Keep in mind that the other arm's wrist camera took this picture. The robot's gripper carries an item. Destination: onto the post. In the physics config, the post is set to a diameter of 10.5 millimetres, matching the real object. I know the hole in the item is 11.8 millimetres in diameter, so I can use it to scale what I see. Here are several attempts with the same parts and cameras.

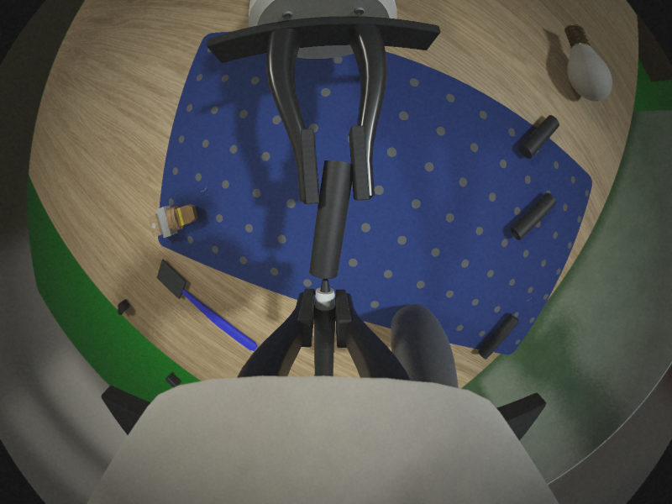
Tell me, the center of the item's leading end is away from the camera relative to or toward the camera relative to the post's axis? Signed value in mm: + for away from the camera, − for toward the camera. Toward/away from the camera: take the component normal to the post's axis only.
1.8
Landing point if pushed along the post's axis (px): (323, 278)
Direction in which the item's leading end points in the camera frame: [-0.15, 0.96, 0.24]
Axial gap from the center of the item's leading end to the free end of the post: 2.6 mm

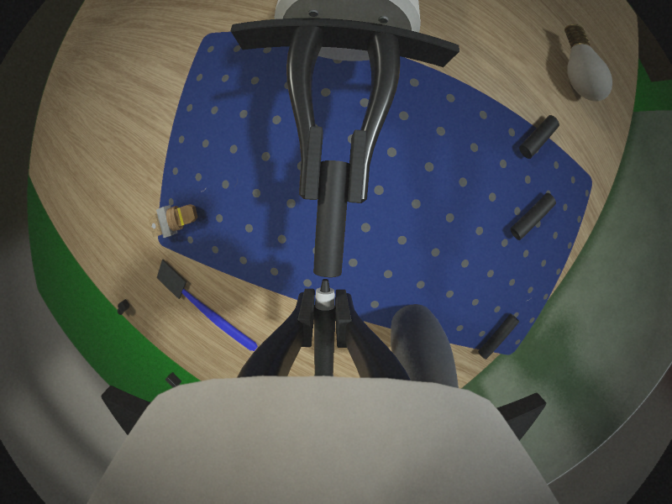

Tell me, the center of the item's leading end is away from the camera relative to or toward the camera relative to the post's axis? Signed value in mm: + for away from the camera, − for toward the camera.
2.7
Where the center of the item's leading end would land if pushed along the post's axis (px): (327, 278)
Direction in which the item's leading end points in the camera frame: [-0.07, 0.98, 0.20]
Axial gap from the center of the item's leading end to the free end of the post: 2.7 mm

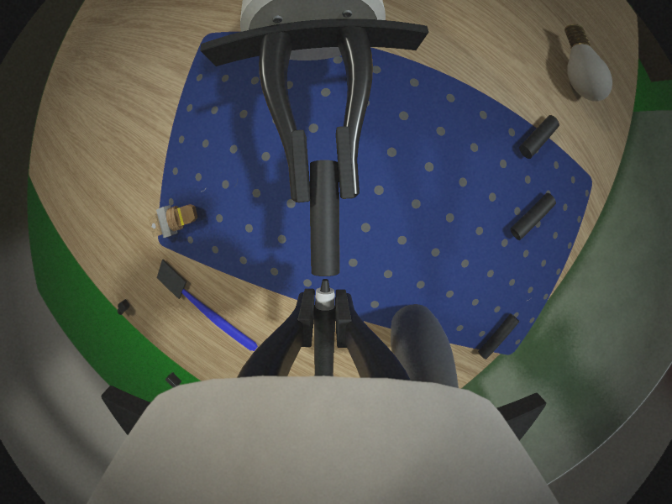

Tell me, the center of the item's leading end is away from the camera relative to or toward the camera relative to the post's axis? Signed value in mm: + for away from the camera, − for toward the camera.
1.7
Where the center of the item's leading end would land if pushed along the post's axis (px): (325, 278)
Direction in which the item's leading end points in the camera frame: [0.01, 0.99, 0.13]
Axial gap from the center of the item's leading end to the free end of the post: 3.0 mm

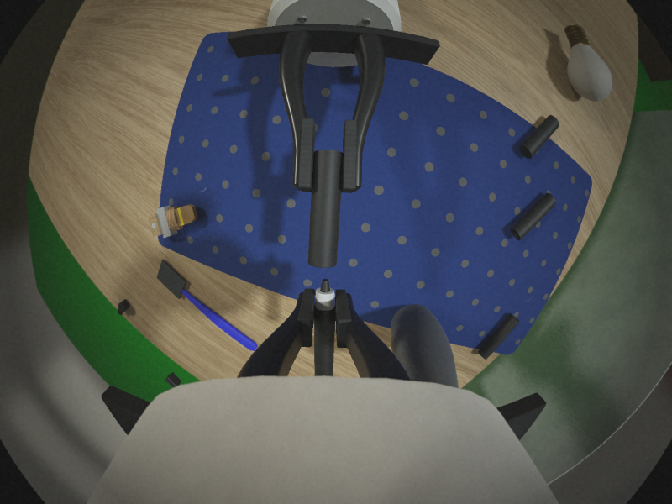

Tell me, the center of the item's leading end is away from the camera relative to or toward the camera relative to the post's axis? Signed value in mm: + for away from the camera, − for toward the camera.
2.5
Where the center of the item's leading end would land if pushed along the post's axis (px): (322, 278)
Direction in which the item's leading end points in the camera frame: [-0.06, 0.98, 0.20]
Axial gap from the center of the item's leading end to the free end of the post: 7.5 mm

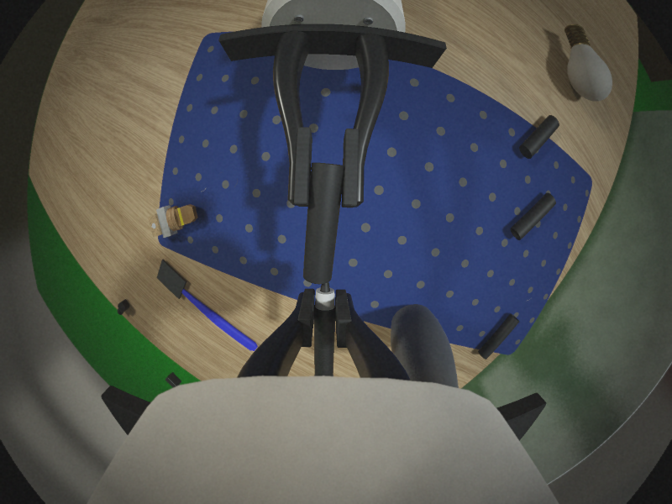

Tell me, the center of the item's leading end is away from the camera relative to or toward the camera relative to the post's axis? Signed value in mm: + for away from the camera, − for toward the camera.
0.5
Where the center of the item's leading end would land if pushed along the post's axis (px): (317, 279)
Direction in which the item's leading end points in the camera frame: [-0.11, 0.92, 0.38]
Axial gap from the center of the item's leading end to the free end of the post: 1.3 mm

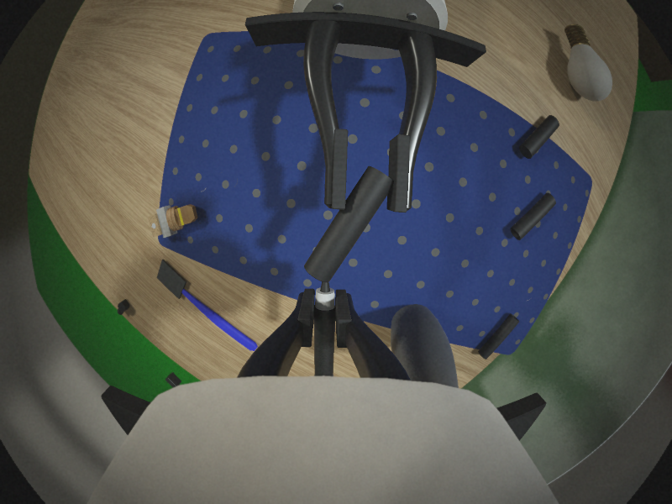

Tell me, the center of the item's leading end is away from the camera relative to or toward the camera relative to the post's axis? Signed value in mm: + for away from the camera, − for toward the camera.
-4.1
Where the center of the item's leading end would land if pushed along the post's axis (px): (316, 282)
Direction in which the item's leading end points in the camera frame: [-0.54, 0.82, 0.21]
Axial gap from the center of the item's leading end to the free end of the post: 4.8 mm

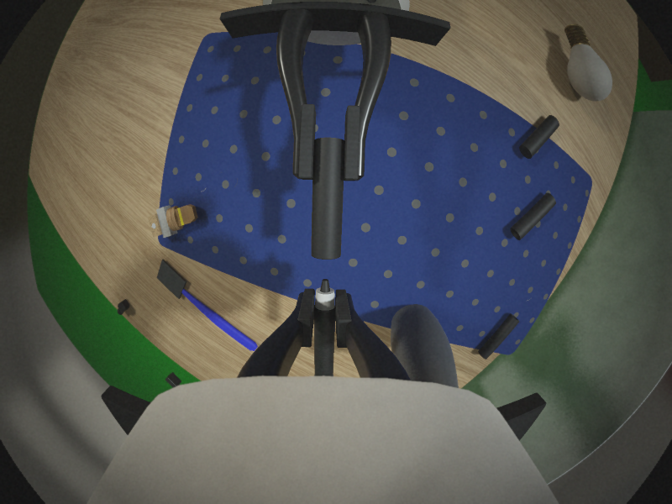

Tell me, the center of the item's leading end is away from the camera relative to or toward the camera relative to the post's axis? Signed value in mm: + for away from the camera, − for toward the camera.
0.0
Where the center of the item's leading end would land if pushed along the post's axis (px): (325, 280)
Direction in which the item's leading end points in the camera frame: [-0.03, 0.97, 0.24]
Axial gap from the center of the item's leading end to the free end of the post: 12.6 mm

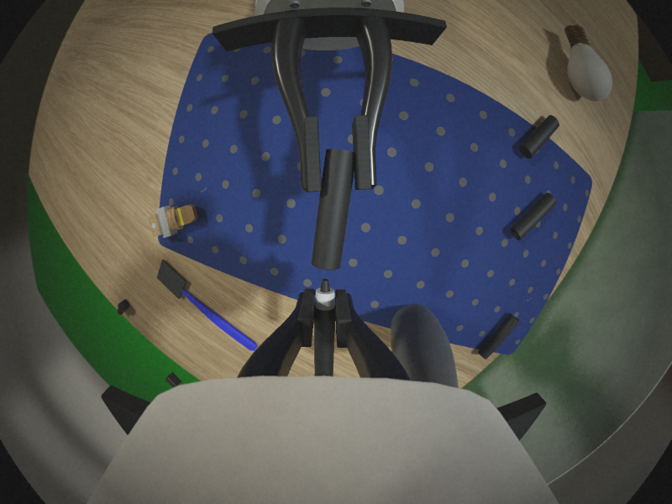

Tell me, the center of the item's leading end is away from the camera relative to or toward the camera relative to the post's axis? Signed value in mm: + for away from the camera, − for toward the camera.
0.0
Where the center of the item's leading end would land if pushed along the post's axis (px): (325, 279)
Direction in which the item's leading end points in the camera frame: [-0.14, 0.96, 0.23]
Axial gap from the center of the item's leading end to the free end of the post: 7.6 mm
